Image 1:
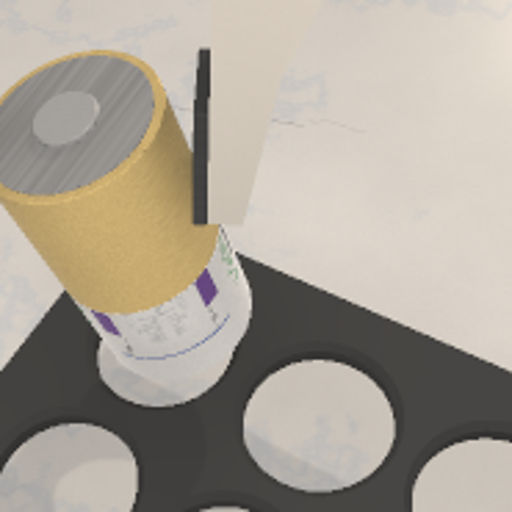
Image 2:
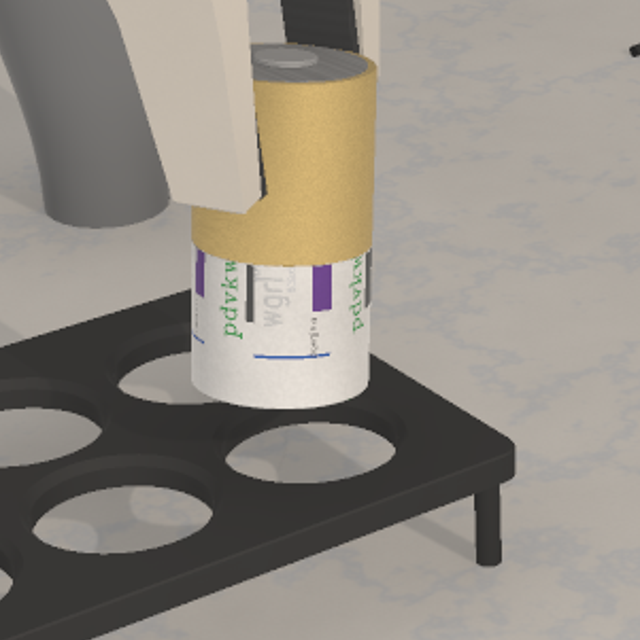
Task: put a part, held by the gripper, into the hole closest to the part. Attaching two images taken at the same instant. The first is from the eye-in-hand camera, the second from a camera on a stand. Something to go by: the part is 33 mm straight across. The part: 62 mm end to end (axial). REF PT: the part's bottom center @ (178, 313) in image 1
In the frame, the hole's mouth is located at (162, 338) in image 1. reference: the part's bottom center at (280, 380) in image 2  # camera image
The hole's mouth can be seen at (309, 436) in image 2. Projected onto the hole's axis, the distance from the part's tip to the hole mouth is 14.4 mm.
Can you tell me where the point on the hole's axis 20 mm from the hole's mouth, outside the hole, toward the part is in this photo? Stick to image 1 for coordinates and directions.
(147, 292)

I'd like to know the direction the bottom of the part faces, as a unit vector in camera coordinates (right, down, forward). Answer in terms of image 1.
[0.28, 0.50, 0.82]

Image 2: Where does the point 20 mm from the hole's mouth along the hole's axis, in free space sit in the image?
(304, 342)

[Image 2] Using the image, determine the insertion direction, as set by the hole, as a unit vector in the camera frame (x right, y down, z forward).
[0.00, 0.88, 0.47]

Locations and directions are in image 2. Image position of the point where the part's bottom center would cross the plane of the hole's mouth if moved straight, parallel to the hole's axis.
(284, 448)

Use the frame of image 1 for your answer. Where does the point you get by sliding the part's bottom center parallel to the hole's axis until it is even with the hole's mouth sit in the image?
(187, 346)

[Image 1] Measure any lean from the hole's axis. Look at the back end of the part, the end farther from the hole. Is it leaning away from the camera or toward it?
Away

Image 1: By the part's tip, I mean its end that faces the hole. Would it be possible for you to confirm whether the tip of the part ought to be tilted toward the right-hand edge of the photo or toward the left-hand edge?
It ought to be tilted toward the left-hand edge.

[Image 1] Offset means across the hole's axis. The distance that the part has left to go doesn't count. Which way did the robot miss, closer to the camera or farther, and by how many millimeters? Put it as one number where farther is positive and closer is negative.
-4.0 mm

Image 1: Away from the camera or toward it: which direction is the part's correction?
Away from the camera.

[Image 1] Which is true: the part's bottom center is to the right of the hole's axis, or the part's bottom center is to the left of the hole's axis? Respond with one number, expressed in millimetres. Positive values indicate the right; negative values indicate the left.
5.1

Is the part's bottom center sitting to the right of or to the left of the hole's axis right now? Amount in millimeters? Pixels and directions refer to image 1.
right, 5.1 mm

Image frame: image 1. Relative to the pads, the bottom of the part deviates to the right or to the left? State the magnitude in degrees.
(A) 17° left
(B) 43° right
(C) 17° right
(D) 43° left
C

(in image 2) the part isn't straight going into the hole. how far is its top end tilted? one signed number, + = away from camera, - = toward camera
+8°

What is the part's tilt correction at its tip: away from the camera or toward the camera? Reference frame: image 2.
The tip needs 8° away from the camera.
